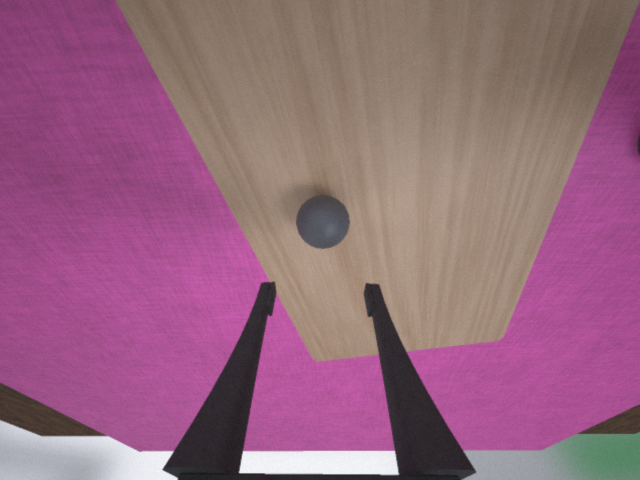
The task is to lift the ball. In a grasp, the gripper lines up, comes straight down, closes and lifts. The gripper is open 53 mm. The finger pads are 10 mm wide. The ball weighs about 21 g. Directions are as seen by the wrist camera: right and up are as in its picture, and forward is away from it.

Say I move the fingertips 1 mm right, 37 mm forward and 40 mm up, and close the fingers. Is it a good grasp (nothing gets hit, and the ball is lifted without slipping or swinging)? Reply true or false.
true
